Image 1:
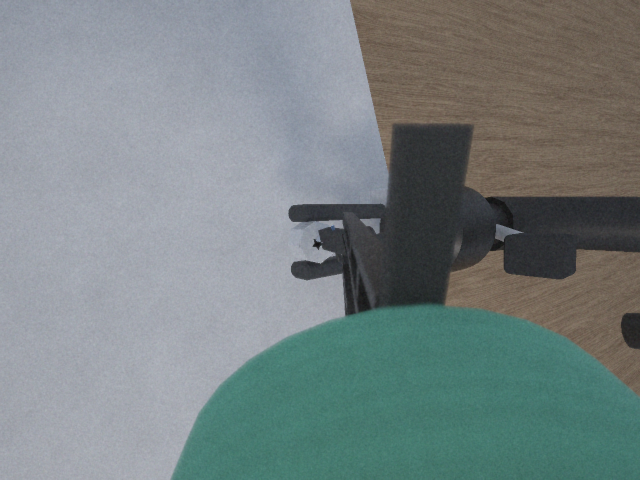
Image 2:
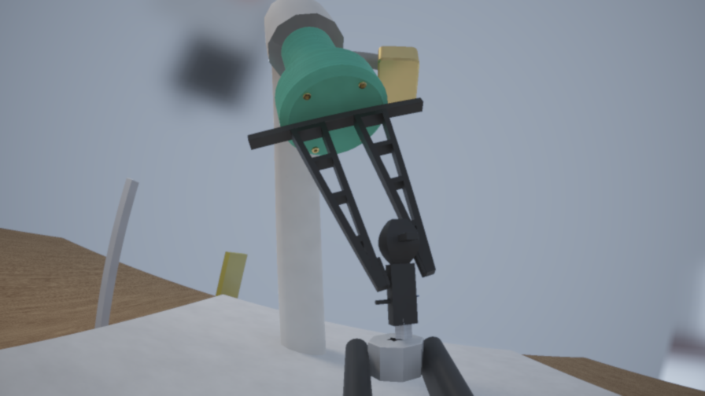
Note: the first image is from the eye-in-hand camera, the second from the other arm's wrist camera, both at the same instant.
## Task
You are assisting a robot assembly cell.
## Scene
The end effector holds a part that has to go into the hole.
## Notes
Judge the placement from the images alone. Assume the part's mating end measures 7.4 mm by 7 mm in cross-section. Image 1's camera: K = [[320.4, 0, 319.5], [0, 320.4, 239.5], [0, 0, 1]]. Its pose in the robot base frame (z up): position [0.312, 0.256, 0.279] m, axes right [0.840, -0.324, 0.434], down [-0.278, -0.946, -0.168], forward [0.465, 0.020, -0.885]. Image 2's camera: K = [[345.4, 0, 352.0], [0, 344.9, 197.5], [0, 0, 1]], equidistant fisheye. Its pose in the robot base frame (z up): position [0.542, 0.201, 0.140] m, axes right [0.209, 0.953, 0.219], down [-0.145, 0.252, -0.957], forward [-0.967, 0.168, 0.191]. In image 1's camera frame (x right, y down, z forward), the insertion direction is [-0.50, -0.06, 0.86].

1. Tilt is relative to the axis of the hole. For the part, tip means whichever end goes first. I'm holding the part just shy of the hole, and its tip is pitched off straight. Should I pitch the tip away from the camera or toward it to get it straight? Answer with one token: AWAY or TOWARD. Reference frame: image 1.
TOWARD
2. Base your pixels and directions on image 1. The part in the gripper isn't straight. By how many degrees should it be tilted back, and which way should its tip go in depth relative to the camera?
4°, tip toward the camera
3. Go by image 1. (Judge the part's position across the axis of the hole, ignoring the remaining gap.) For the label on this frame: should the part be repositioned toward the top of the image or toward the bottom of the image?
Bottom
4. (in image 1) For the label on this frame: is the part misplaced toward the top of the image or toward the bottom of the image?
Top
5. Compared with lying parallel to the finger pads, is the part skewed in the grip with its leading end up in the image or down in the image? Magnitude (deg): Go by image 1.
Down, 13°
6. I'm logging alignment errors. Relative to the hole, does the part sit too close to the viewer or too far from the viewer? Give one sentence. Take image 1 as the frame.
It sits too far from the viewer.
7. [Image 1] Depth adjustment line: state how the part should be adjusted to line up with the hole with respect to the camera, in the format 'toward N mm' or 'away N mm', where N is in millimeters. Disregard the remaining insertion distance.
toward 1 mm
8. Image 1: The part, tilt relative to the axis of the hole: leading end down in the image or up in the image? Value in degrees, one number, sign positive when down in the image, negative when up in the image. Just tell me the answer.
-3
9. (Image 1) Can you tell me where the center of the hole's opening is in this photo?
[317, 243]
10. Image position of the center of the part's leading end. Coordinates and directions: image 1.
[320, 237]
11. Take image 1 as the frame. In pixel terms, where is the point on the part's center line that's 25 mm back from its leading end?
[341, 241]
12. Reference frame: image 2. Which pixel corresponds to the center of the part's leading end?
[403, 337]
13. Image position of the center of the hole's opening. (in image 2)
[394, 339]
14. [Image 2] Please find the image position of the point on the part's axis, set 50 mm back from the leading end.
[397, 226]
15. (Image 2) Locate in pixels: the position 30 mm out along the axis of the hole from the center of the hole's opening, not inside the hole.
[394, 273]
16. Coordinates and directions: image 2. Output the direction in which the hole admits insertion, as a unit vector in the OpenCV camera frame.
[0.01, 0.99, -0.15]
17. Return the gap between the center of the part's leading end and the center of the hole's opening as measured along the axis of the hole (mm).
1 mm
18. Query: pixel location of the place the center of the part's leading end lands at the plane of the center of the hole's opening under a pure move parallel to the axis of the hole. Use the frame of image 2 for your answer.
[403, 339]
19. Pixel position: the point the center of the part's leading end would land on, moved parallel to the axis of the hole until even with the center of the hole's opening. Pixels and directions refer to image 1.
[320, 236]
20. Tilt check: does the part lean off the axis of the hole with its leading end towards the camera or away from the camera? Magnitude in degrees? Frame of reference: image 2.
Towards, 4°
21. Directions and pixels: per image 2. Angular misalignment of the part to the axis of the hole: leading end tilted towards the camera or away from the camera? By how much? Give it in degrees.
Towards, 4°
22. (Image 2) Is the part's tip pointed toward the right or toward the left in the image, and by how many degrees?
Toward the right, 3°
